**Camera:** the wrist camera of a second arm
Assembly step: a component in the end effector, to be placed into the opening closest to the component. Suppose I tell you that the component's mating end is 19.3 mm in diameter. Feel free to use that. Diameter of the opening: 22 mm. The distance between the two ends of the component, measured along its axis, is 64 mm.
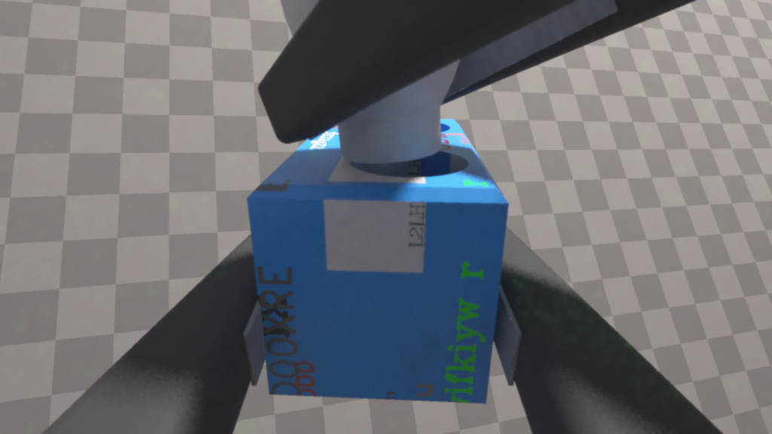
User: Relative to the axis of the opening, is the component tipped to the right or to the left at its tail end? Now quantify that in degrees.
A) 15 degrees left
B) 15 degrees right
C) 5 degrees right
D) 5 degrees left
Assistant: D

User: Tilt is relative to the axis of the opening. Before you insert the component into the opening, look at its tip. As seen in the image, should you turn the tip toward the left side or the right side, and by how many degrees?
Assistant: The left side, 5 degrees

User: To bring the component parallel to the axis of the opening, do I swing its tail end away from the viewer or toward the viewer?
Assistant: toward

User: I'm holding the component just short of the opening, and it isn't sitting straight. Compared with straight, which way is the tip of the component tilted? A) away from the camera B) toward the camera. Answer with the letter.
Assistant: B

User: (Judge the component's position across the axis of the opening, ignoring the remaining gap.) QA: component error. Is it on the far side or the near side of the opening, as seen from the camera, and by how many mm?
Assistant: Far side, 2.7 mm

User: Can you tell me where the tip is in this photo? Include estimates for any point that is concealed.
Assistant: (391, 152)

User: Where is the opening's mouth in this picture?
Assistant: (408, 161)

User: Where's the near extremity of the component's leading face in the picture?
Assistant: (390, 162)

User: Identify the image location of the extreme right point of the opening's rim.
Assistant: (467, 161)

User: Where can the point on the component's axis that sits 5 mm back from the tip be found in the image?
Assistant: (389, 126)

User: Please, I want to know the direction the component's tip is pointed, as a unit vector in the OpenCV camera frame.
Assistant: [0.09, 0.94, 0.33]

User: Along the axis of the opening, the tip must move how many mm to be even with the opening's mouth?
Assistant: 1.0 mm

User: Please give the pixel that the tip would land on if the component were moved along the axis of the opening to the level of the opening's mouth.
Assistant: (391, 157)

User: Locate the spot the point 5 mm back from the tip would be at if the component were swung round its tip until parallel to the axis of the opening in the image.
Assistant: (391, 126)

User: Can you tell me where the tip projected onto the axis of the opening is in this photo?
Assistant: (409, 155)
